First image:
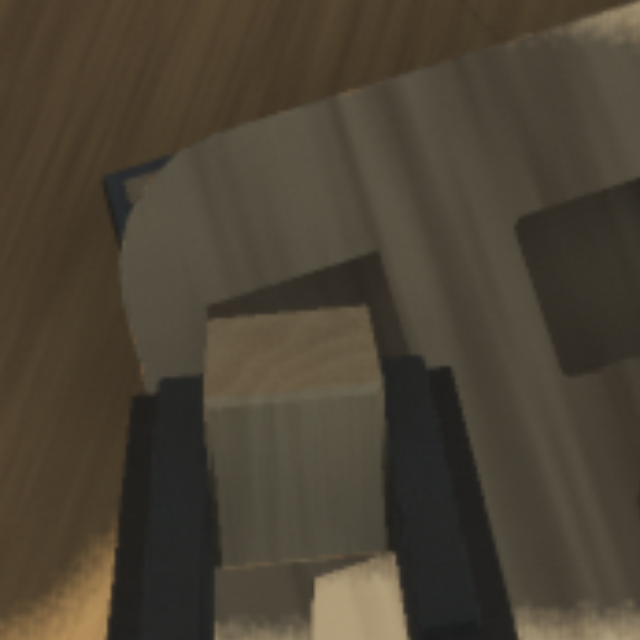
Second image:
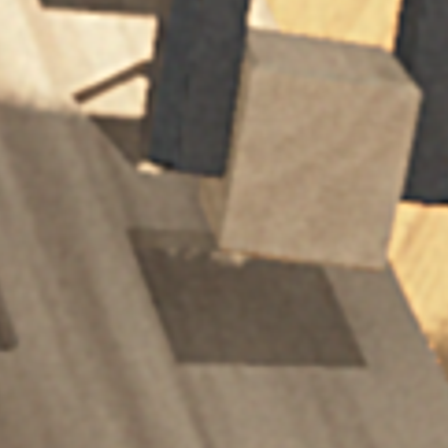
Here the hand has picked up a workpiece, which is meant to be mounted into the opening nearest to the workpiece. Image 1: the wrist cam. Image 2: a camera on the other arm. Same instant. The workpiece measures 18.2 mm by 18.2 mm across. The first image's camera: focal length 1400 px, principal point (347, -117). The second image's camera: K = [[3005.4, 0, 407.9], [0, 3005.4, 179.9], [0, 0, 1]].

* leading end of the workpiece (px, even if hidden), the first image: (292, 385)
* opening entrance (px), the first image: (317, 371)
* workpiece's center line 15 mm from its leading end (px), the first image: (297, 450)
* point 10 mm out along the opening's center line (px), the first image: (313, 378)
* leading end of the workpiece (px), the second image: (289, 238)
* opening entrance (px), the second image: (245, 297)
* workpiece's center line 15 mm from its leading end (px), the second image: (314, 108)
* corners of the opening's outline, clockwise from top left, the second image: (123, 227), (309, 235), (369, 368), (176, 363)
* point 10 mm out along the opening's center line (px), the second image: (271, 227)
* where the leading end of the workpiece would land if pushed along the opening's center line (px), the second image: (267, 297)
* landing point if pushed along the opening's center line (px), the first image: (297, 379)
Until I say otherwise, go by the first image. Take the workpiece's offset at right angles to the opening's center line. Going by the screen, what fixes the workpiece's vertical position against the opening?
Bring it higher
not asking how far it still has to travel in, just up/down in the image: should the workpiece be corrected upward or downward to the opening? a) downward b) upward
b
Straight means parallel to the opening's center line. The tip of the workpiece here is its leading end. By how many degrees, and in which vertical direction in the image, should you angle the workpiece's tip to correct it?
20° down
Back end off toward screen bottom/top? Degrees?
Toward screen bottom, 20°
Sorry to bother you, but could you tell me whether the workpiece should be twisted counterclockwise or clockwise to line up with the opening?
Counterclockwise
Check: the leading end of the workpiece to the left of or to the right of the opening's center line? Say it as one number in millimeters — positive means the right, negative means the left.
-2
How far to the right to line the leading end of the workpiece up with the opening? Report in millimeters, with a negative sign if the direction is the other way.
2
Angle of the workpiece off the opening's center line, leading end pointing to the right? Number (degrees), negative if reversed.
-5
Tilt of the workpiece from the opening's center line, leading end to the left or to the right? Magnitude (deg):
left, 5°
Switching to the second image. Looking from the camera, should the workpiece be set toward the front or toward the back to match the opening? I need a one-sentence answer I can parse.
It should be set toward the front.
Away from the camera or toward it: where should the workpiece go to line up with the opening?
Toward it
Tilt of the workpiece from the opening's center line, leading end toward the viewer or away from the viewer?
toward
